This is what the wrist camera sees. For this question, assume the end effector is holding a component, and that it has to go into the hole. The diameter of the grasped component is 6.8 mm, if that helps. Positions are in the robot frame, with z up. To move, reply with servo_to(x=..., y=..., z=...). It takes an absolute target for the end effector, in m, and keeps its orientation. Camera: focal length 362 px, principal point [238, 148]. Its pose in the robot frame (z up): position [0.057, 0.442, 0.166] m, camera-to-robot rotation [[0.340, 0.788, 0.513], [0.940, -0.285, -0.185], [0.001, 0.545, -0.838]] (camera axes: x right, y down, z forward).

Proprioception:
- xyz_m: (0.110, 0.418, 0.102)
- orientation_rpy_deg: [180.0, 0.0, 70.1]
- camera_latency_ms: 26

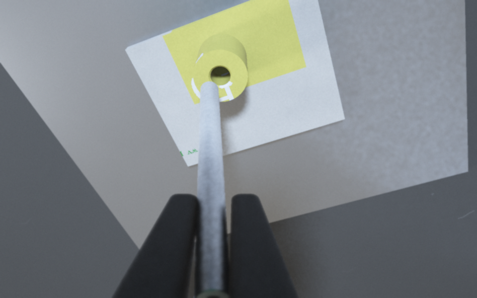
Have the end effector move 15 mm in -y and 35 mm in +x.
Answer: servo_to(x=0.145, y=0.403, z=0.102)
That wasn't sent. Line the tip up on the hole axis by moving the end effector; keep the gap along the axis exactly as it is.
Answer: servo_to(x=0.111, y=0.422, z=0.102)
